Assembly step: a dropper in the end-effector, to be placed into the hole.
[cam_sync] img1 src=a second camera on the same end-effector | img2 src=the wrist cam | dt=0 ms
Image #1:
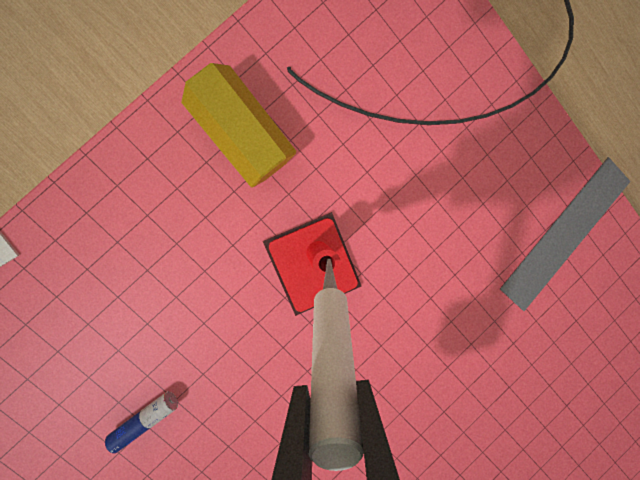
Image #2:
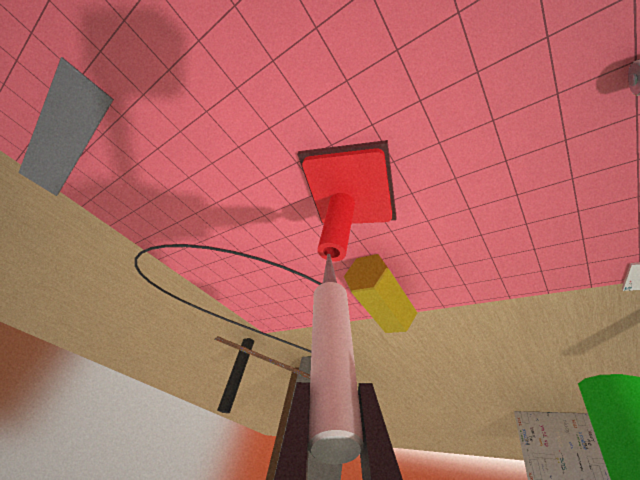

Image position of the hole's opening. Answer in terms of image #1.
(326, 263)
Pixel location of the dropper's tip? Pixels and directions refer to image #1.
(329, 260)
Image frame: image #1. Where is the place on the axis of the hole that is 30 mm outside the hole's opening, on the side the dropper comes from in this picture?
(335, 275)
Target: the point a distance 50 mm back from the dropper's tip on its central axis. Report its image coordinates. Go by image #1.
(331, 318)
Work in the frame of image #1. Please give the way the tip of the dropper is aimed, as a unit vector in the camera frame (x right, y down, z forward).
[0.00, -0.45, 0.89]
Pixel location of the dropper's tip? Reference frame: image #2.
(328, 255)
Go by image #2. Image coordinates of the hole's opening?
(331, 252)
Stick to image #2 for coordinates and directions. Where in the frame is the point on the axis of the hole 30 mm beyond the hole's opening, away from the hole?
(322, 296)
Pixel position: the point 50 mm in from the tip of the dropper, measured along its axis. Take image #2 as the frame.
(330, 312)
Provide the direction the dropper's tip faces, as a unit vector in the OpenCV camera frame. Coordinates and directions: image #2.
[0.00, -0.45, 0.89]
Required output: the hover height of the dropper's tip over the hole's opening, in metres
0.0005 m
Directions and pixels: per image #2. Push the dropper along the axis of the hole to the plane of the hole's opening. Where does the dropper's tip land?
(328, 254)
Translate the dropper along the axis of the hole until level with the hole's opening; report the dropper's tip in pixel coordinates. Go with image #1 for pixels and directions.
(328, 259)
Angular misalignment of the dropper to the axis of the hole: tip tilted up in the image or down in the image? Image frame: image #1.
up
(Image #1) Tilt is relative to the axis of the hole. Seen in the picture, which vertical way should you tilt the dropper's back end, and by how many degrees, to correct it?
Up, 22°
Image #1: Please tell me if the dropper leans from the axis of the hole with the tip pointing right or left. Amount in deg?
right, 7 degrees
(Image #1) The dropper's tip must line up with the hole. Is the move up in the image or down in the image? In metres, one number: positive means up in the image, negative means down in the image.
-0.0024
